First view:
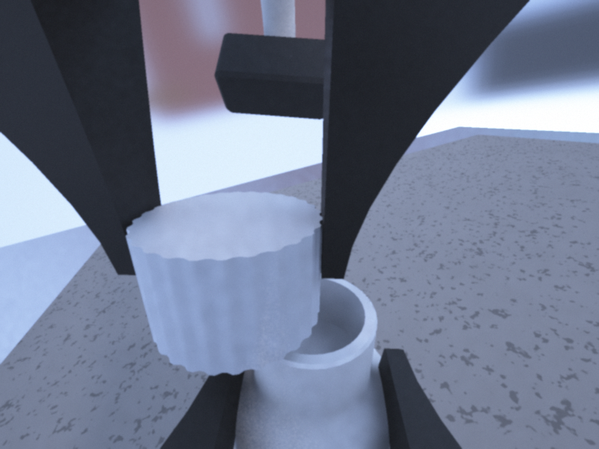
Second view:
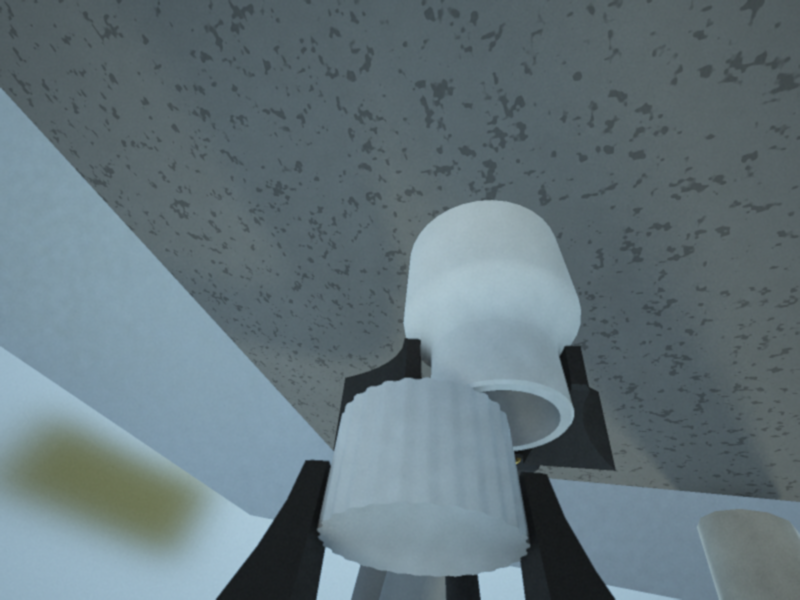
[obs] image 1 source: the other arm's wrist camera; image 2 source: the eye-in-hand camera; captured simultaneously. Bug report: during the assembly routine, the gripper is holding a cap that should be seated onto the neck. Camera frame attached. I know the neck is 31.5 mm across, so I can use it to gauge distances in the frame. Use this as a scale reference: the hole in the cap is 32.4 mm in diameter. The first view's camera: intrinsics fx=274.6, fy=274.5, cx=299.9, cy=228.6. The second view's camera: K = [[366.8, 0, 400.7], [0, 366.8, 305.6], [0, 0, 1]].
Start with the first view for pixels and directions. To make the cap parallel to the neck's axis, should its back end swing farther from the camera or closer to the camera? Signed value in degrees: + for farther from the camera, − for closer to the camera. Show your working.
If it were straight, the cap would be seen about 49° from end-on
It's seen about 52° from end-on
Its back end leans 52 - 49 = 3° farther from the camera, so its leading end points closer to the camera
Final answer: -3
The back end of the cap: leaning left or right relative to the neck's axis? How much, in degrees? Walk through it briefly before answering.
Leading end at (240, 306)
20 mm back along its center line: (232, 229)
If it were straight, that would be at (229, 232)
The difference has a component of 3.0 px right
At about 4.89 px/mm, that's 3.0 / 4.89 = 0.6 mm
Its back end leans asin(0.6 / 20) = 2° that way, so its leading end points left
Final answer: right, 2°
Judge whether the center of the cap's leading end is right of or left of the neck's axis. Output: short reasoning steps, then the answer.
Leading end at (240, 306), neck at (311, 309)
Gap along the axis ≈ 2.3 mm
Pushed straight on, it lands at (241, 313)
Its miss has a component of 70.3 px left
Scale that way ≈ 4.11 px/mm
Offset = 70.3 / 4.11 = 17.1 mm
Final answer: left
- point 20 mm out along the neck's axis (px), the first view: (311, 238)
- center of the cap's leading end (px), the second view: (423, 430)
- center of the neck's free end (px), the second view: (499, 421)
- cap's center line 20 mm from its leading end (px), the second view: (421, 527)
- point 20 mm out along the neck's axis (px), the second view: (511, 520)
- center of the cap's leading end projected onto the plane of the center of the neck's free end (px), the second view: (424, 420)
